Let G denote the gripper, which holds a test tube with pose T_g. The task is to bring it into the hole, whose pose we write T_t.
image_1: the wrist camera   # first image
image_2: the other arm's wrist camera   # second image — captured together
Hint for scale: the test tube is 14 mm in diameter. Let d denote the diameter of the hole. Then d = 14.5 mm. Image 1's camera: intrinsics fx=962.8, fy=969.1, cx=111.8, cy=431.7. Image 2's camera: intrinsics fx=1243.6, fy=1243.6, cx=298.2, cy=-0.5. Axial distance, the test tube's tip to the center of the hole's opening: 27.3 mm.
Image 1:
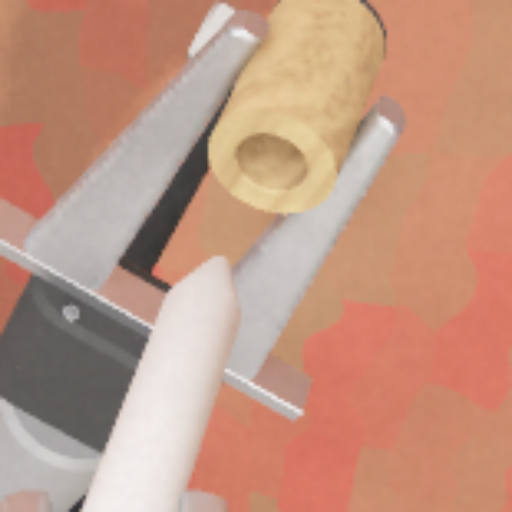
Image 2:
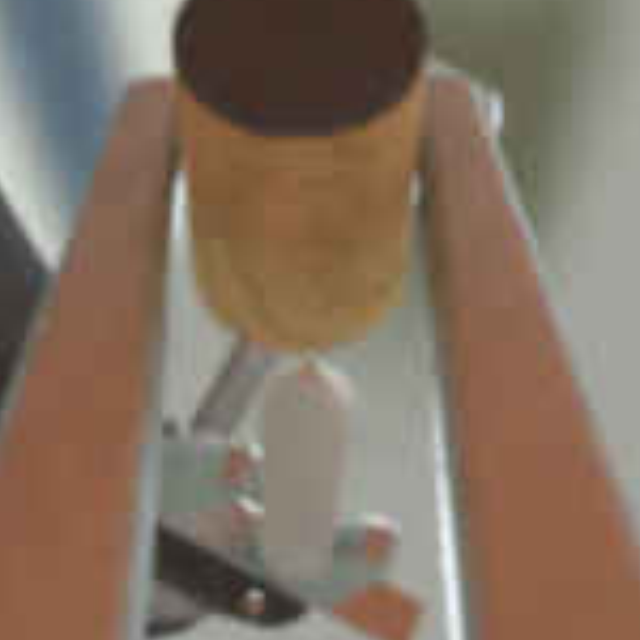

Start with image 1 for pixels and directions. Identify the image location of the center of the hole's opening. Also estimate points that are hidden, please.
[270, 165]

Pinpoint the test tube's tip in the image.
[219, 262]

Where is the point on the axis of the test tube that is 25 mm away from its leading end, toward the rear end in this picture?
[184, 361]

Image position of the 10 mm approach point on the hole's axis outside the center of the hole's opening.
[254, 201]

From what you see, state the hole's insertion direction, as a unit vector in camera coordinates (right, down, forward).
[0.38, -0.82, 0.43]

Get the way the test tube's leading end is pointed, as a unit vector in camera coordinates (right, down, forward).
[0.30, -0.77, 0.57]

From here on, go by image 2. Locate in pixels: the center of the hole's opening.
[298, 259]

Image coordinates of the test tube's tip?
[310, 374]

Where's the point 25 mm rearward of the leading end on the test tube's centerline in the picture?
[305, 438]

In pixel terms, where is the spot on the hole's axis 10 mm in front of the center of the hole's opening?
[298, 306]

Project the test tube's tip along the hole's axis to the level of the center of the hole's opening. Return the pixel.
[311, 253]

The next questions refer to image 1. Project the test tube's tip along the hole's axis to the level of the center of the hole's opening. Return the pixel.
[265, 158]

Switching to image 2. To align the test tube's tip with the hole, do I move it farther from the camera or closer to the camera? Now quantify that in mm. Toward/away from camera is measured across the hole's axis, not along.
1 mm closer

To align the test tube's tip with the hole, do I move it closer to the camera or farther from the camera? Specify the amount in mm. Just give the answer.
1 mm closer

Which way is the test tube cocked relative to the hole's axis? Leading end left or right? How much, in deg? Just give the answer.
1° right

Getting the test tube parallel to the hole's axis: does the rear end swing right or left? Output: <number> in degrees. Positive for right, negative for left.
1

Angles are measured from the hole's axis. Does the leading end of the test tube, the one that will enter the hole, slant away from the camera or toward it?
toward

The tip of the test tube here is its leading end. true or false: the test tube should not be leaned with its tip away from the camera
false

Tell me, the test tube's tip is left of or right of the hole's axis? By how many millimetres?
2 mm right

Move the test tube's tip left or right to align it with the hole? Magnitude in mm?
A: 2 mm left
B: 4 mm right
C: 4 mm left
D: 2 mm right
A

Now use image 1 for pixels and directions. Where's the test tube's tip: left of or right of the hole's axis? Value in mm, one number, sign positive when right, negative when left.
-1

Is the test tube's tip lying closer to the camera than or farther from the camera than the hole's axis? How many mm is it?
1 mm closer
